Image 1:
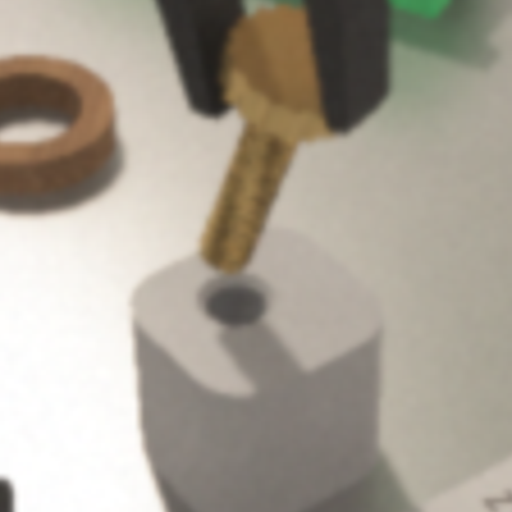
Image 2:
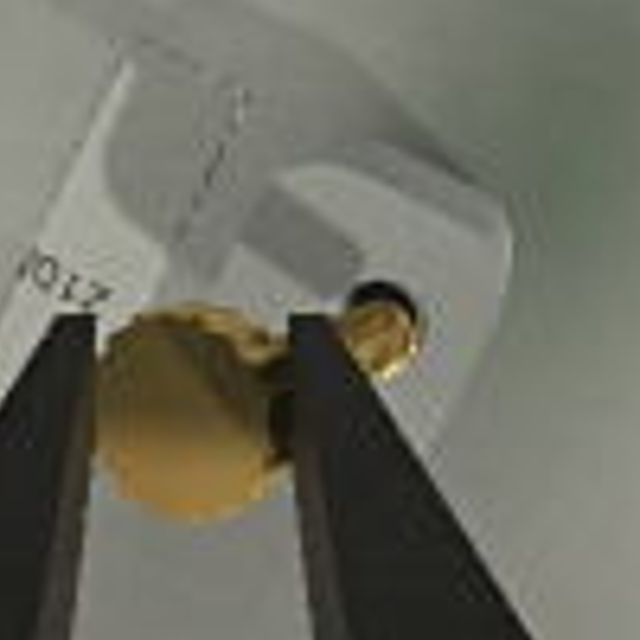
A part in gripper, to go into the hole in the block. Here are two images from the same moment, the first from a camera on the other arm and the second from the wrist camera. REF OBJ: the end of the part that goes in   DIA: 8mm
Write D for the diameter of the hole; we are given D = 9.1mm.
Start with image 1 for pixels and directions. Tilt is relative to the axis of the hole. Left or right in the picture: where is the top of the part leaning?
Right
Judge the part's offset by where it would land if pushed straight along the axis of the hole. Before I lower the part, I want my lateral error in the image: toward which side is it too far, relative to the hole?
The left.
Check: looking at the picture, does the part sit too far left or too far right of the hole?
Too far left
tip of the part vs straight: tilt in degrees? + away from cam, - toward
+11°
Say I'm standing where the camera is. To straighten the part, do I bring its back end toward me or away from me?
Away
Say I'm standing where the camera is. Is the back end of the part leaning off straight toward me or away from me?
Toward
